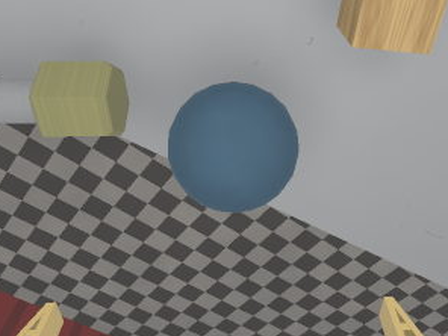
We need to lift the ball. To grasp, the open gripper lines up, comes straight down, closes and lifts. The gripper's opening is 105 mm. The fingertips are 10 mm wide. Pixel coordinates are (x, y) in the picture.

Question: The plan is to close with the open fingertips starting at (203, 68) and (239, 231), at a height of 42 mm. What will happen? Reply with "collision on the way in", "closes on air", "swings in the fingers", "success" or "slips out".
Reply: success
